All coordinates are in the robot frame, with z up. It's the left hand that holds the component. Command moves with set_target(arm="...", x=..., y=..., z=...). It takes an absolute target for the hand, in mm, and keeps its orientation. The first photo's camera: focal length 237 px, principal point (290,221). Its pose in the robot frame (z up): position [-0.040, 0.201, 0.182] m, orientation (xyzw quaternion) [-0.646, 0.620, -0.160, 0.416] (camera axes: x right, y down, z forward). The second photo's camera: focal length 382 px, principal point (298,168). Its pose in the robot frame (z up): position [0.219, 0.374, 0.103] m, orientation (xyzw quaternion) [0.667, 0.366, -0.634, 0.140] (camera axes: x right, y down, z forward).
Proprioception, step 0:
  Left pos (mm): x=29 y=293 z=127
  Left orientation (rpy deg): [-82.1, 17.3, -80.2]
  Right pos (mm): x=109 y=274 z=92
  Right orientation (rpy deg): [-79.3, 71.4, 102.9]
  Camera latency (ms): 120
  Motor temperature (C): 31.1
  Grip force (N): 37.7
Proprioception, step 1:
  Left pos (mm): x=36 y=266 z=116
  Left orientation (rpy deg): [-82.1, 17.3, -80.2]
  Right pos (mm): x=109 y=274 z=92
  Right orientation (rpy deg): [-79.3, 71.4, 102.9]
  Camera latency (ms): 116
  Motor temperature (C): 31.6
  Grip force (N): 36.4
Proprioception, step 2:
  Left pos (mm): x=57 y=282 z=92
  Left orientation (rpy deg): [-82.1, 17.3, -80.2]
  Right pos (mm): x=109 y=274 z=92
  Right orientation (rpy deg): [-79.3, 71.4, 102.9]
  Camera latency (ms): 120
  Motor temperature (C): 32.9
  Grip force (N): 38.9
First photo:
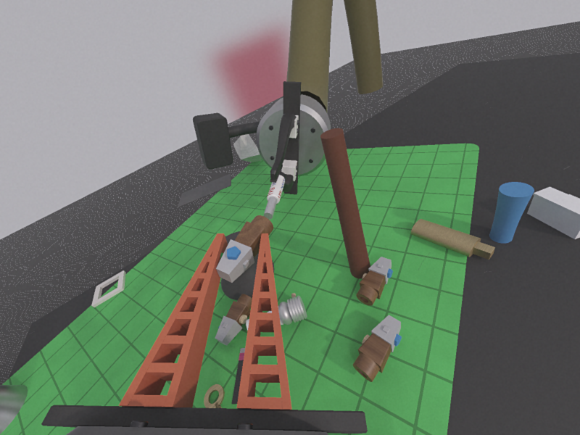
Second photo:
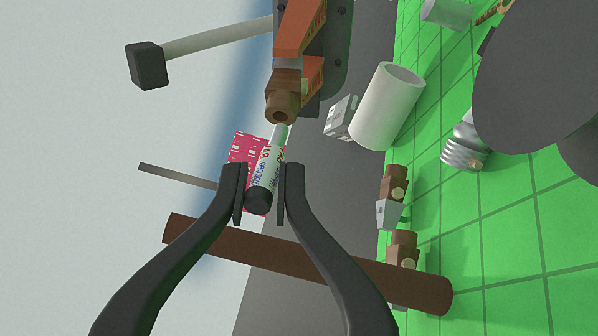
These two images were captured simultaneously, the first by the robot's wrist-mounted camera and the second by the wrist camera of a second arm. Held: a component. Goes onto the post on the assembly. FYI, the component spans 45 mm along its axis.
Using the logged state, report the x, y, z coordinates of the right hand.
x=109 y=274 z=92
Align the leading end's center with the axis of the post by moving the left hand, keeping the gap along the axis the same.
set_target(arm="left", x=57, y=282, z=90)
